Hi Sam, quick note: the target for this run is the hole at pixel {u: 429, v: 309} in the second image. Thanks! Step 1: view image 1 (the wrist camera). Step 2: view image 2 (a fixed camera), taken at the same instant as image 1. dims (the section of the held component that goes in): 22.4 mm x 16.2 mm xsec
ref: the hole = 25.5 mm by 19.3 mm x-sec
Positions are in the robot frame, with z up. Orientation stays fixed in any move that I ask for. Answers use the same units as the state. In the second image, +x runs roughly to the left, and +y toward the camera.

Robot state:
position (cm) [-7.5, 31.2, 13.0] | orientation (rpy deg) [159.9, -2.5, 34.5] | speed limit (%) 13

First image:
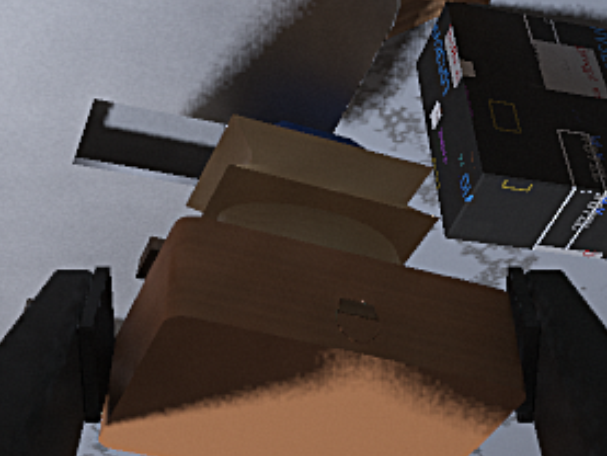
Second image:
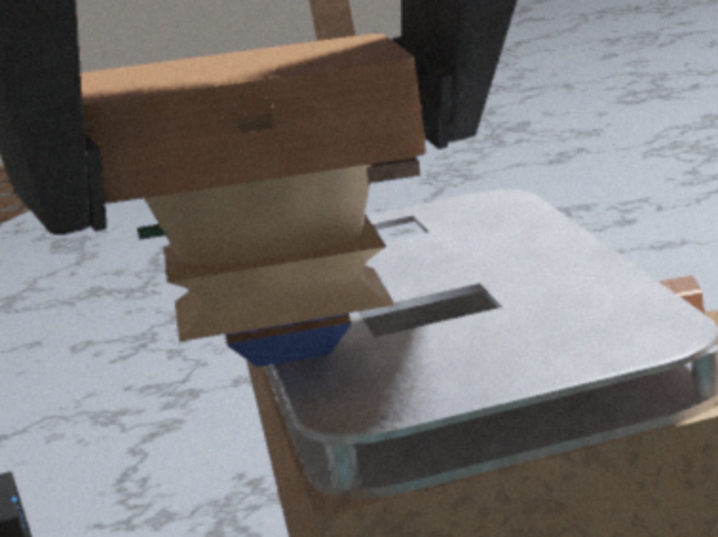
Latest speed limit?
13%
